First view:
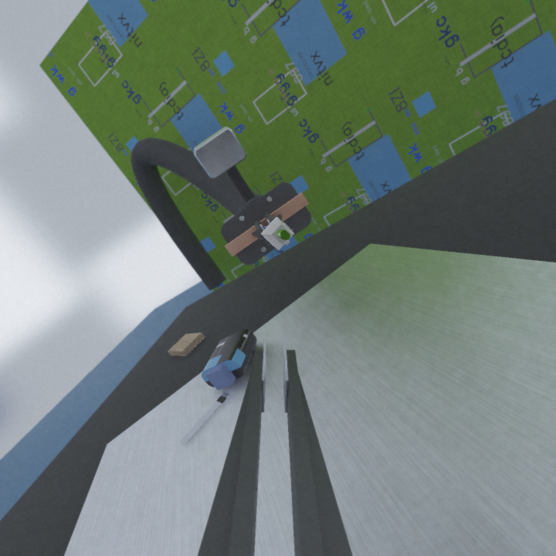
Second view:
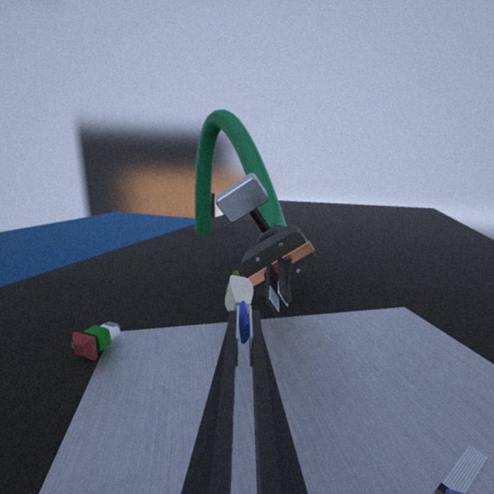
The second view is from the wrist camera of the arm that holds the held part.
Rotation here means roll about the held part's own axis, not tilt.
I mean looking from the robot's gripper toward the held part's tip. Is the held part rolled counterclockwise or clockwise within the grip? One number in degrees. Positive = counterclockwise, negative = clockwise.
-12
